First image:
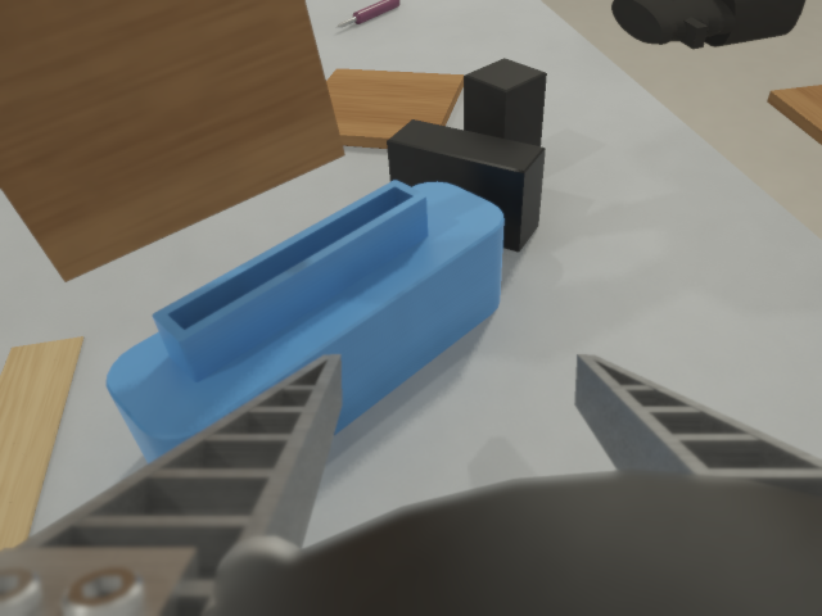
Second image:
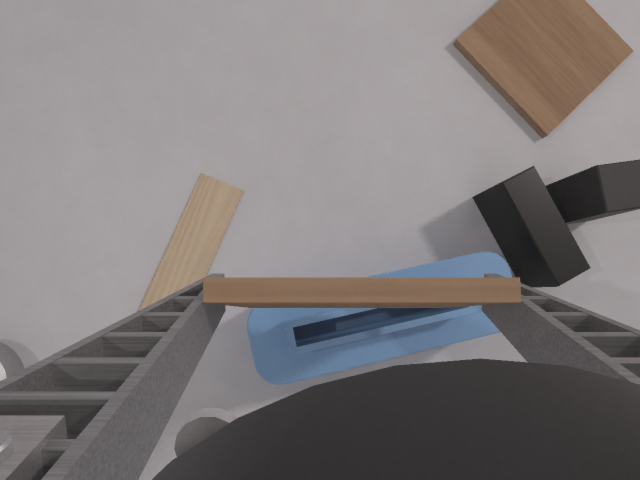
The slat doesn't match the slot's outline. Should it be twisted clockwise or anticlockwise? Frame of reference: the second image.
anticlockwise
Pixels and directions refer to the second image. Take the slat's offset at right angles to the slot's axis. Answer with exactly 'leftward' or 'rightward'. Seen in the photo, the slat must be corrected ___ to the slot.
rightward
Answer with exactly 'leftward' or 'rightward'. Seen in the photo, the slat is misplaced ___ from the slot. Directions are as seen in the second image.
leftward
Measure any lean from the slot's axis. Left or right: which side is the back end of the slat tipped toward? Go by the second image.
Left
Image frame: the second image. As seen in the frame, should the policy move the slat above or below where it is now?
Below
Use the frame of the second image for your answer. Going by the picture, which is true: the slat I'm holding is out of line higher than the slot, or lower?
higher
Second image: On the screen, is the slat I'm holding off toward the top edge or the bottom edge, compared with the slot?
top
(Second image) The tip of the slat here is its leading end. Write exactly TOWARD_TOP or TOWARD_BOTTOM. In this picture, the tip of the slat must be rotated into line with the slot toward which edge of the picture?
TOWARD_TOP
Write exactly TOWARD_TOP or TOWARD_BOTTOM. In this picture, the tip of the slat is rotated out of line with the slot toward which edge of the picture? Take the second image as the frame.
TOWARD_BOTTOM
